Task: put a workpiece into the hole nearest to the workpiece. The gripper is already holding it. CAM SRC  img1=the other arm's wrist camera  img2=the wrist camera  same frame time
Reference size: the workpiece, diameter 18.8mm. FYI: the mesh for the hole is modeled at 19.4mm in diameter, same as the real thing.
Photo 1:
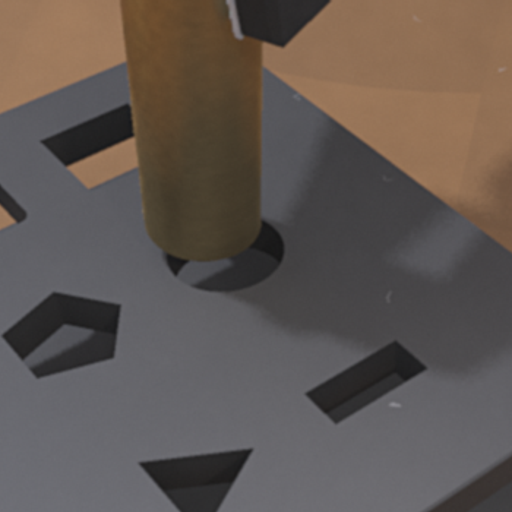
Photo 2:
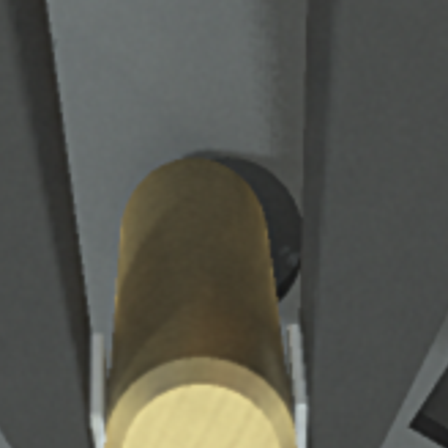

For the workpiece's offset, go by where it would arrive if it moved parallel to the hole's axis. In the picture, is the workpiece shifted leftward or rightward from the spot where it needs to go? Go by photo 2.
It's shifted leftward.
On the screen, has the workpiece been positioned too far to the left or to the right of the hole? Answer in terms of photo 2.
It has been positioned too far to the left.
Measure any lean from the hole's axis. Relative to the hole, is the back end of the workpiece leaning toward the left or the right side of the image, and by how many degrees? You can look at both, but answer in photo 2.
Toward the right side, 6 degrees
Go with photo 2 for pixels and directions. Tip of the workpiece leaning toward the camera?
No
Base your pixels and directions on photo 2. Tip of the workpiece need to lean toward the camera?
Yes
